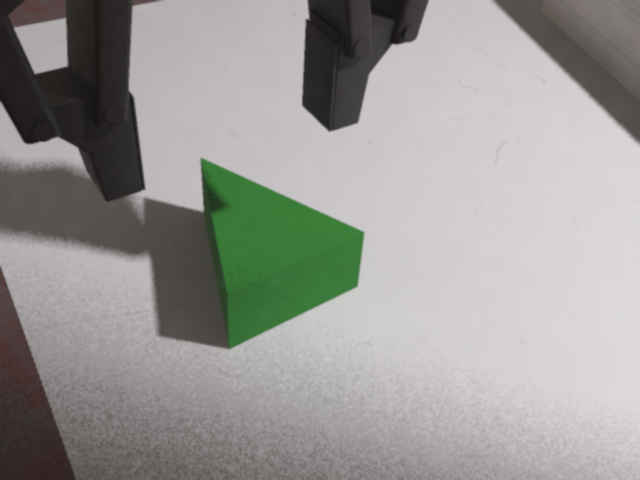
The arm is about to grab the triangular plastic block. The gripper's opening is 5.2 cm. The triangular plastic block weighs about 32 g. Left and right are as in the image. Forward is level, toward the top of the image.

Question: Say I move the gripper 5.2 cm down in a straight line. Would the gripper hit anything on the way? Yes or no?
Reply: Yes
